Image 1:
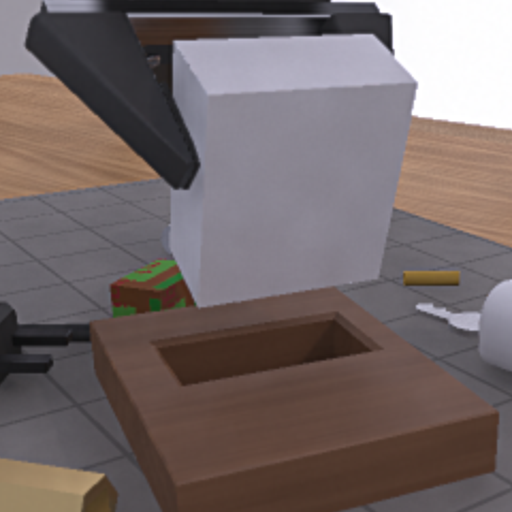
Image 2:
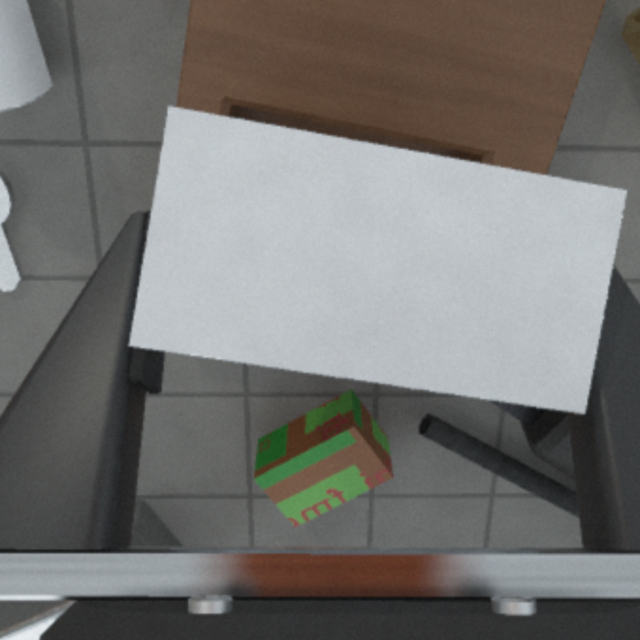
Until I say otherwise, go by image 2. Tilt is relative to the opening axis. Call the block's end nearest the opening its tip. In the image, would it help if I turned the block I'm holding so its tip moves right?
Yes

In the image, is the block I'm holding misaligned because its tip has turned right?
No

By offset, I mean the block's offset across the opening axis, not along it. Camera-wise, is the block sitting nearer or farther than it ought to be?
nearer

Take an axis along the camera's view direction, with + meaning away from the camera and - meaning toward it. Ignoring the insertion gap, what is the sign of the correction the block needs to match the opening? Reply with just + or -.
+

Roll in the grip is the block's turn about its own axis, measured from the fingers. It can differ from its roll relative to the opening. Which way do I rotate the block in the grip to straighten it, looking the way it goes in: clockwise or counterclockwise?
counterclockwise

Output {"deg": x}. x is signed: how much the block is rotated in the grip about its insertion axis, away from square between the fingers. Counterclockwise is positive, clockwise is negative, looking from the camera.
{"deg": -9.8}

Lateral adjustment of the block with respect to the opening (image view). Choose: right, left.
Right

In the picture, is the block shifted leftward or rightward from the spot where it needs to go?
It's shifted leftward.

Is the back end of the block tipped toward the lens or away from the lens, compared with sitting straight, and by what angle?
Toward the lens, 19.8°

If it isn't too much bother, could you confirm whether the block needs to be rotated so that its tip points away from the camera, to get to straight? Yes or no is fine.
No
